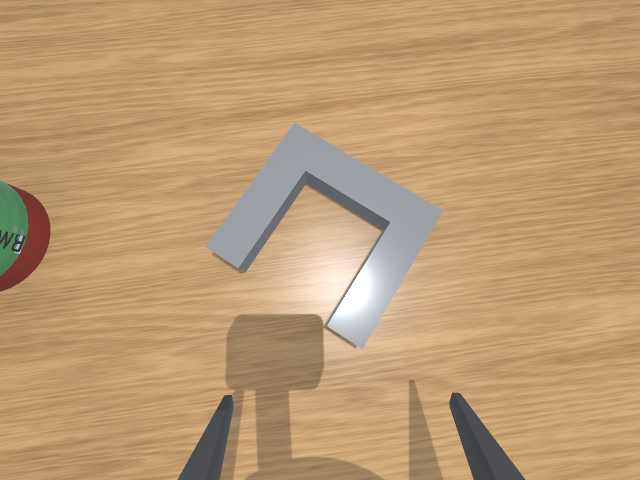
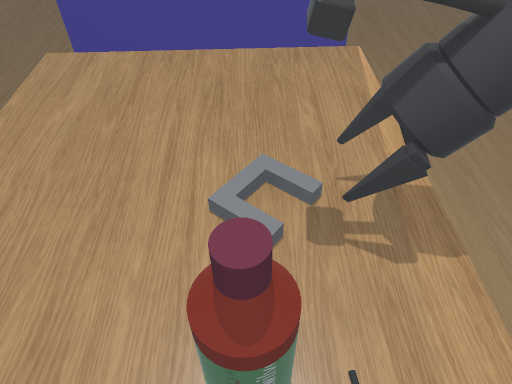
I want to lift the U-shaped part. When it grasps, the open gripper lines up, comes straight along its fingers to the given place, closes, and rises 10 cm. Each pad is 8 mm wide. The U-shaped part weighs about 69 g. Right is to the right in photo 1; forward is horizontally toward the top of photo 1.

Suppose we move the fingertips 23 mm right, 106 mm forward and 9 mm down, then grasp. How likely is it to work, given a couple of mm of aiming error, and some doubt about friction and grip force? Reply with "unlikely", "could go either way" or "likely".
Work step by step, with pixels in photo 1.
Open fingertips: [298, 146] and [474, 146]
Their height above the table: 40 mm
Way in: clear.
Between the pads: nothing. They close 25 mm short of it.
Answer: unlikely

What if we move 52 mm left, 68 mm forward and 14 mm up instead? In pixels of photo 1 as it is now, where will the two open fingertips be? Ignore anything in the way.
[91, 212] and [312, 211]
